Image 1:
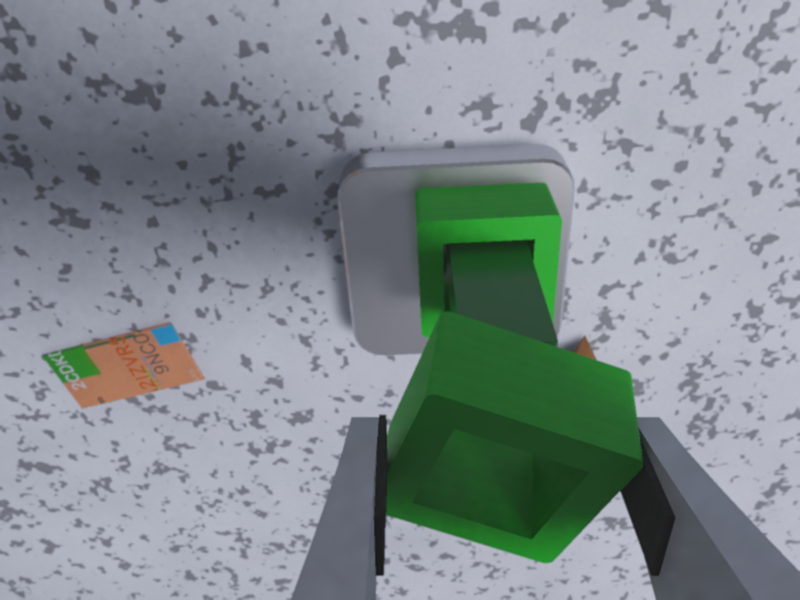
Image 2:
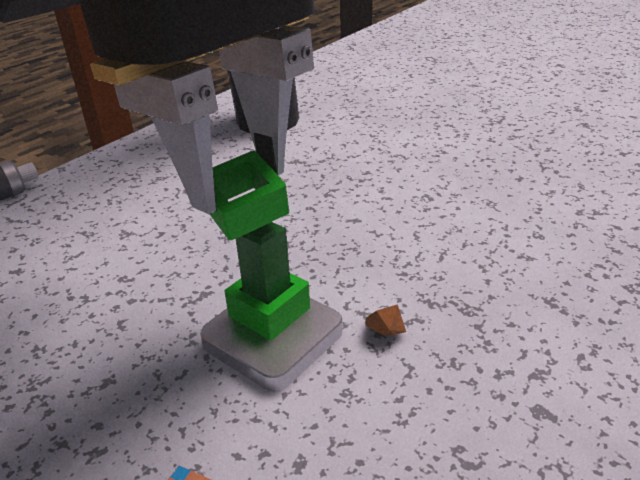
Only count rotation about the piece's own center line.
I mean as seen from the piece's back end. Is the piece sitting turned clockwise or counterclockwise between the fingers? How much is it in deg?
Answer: Clockwise, 16.5°
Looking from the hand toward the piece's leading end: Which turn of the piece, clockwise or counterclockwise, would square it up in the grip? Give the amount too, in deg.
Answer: Counterclockwise, 16.5°
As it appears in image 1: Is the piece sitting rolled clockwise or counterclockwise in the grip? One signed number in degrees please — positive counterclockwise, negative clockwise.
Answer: -16.5
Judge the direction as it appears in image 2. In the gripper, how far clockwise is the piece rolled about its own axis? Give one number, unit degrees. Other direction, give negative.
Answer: 16.5
